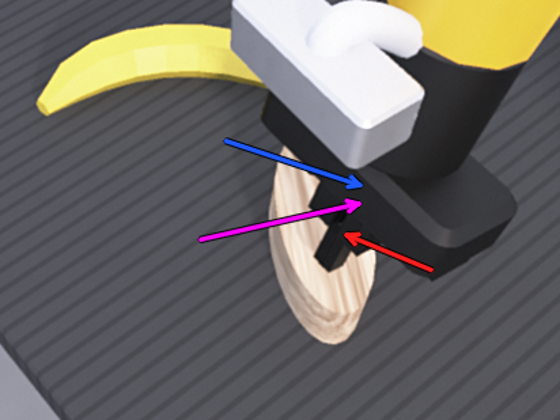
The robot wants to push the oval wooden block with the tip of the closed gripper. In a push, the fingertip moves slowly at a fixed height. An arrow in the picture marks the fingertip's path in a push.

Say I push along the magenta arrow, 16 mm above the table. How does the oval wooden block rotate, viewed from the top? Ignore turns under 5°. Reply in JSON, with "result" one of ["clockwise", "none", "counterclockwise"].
{"result": "clockwise"}
